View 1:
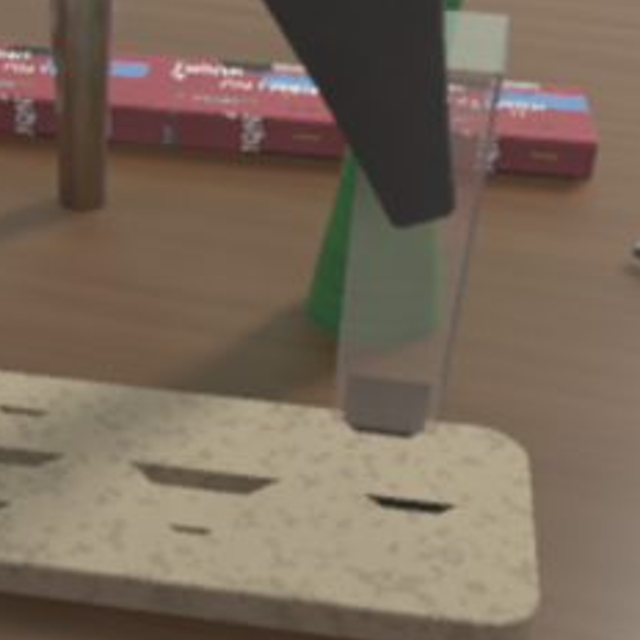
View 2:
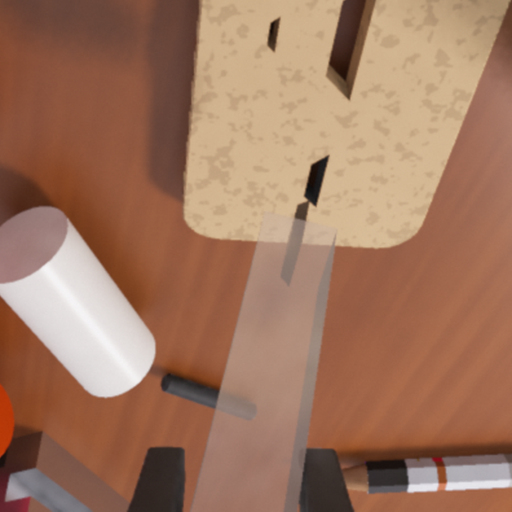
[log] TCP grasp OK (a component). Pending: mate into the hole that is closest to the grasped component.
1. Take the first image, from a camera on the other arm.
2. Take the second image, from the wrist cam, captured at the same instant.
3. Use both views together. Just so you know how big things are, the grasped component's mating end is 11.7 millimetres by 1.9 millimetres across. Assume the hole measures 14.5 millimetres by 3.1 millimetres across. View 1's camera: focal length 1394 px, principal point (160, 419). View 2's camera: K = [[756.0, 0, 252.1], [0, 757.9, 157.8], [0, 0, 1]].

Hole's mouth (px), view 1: (410, 505)
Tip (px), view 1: (382, 431)
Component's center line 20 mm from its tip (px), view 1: (397, 328)
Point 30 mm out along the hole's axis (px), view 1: (437, 336)
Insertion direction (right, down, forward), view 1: [-0.03, 0.83, 0.56]
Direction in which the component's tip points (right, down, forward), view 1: [0.01, 0.69, 0.72]
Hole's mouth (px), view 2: (315, 181)
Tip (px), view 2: (298, 221)
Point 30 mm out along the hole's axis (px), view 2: (332, 307)
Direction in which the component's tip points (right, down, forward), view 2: [0.18, -0.64, 0.75]
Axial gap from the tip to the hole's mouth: 16.6 mm
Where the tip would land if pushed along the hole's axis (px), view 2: (291, 156)
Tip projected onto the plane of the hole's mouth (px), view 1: (369, 522)

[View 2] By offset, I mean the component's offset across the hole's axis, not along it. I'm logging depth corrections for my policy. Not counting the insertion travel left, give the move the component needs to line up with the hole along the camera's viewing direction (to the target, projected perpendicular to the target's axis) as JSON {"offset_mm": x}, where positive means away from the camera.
{"offset_mm": 7.2}

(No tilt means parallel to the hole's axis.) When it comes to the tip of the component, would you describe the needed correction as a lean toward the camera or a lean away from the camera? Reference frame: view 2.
Toward

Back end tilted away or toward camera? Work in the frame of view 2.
toward

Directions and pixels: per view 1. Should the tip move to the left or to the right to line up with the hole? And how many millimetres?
5.7 mm right

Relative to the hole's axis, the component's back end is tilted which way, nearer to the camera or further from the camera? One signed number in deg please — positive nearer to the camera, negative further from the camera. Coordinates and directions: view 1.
+13

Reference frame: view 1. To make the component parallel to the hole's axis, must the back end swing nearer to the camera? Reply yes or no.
No
